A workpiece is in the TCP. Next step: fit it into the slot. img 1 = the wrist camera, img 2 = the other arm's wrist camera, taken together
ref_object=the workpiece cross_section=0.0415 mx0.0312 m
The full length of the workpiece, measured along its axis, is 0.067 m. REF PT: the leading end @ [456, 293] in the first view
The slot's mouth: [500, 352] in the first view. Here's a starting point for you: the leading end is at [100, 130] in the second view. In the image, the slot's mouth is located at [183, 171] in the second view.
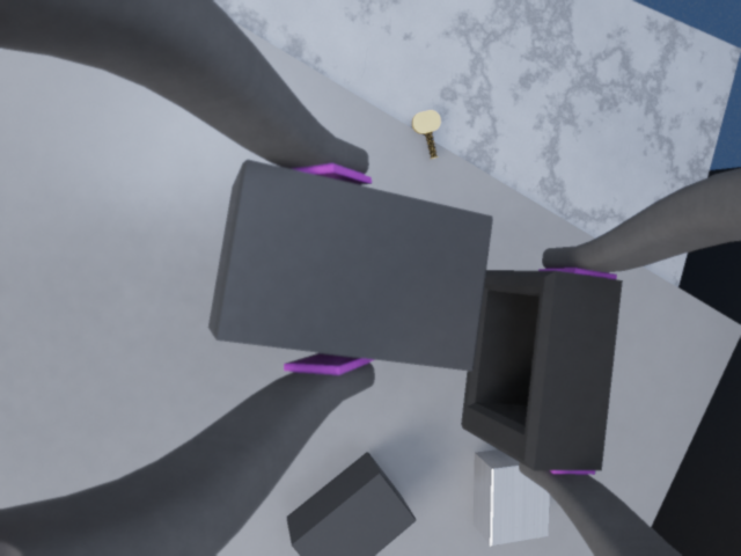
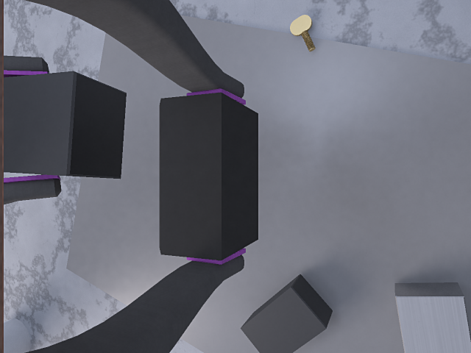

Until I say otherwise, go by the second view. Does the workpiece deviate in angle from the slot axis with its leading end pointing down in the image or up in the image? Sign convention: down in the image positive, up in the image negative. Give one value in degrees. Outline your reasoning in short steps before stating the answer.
Leading end at [100, 130]
50 mm back along its center line: [20, 130]
If it were straight, that would be at [20, 135]
The difference has a component of 4.6 px up in the image
At about 2.07 px/mm, that's 4.6 / 2.07 = 2.2 mm
Its tail end leans asin(2.2 / 50) = 3° that way, so its leading end points down in the image
So: 3

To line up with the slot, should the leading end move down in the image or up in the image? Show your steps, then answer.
Leading end at [100, 130], slot at [183, 171]
Gap along the axis ≈ 29.9 mm
Pushed straight in, it lands at [159, 126]
Its miss has a component of 46.1 px up in the image
Scale that way ≈ 2.34 px/mm
Offset = 46.1 / 2.34 = 19.7 mm
So: Down

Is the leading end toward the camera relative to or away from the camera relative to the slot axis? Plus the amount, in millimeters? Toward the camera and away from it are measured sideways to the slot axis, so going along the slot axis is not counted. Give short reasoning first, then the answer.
The second view: leading end at [100, 130], slot at [183, 171]
The first view: leading end at [456, 293], slot at [500, 352]
Let g be the gap along the axis, d the offset away from the second view's camera, and s the offset downward in the second view
s ≈ -19.7 mm
In the second view it looks 35.5 mm out along the axis: 0.86 g - 0.5 d - 0.04 s = 35.5
In the first view it looks 13.4 mm out along the axis: 0.84 g + 0.54 d + 0.1 s = 13.4
Solving: g = 29.9 mm, d = -18.0 mm
So: 18.0 mm toward

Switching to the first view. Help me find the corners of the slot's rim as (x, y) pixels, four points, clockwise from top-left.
[483, 289], [536, 293], [521, 426], [470, 402]

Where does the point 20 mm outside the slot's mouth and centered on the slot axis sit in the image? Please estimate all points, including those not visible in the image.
[448, 347]

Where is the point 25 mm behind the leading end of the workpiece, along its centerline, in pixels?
[377, 279]

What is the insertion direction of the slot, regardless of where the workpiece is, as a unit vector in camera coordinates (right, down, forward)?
[0.94, 0.12, 0.32]

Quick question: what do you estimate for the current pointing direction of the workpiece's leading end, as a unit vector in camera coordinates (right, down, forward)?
[0.93, 0.16, 0.32]

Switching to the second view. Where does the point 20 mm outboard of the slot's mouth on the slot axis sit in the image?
[147, 172]

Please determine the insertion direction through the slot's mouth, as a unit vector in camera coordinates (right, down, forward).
[0.93, 0.00, -0.37]

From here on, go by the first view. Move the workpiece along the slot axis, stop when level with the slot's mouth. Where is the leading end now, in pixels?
[542, 303]

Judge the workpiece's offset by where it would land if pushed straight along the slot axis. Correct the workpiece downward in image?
Yes

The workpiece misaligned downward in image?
No
